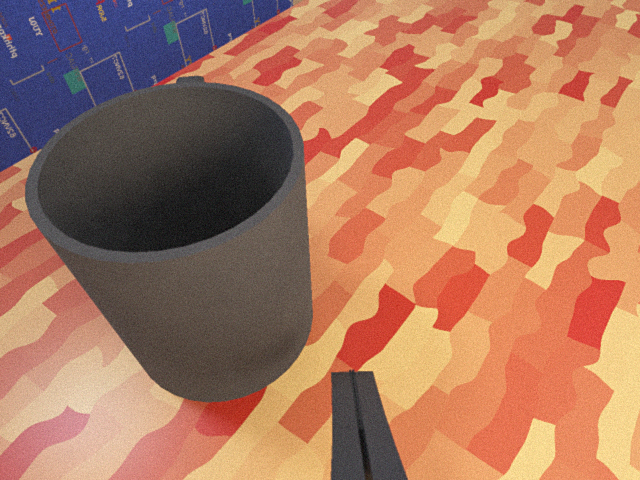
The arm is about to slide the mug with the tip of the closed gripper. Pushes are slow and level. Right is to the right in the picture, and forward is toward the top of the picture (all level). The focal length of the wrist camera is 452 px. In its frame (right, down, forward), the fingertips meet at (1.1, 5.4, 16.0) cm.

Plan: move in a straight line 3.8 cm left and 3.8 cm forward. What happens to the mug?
It slides along with almost no turn.

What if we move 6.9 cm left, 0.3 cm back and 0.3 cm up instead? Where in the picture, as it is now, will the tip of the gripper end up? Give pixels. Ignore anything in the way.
(152, 400)

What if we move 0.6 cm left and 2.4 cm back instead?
(336, 467)
